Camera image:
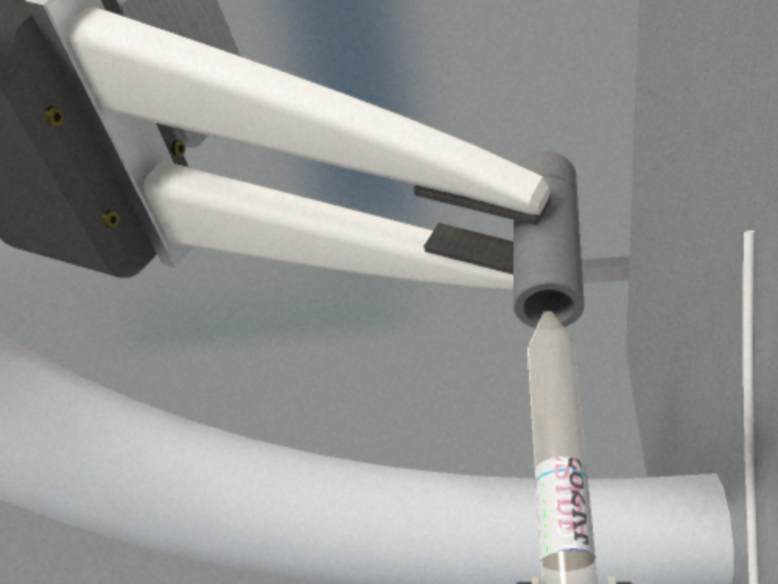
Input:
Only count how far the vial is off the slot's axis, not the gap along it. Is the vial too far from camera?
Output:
No
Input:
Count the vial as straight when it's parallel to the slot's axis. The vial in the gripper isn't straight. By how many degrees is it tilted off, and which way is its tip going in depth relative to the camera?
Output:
4°, tip toward the camera
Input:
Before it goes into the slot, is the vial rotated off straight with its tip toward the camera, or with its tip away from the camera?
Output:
It's rotated with its tip toward the camera.
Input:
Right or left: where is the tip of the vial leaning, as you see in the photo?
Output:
left
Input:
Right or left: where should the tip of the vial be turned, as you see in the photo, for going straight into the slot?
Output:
right
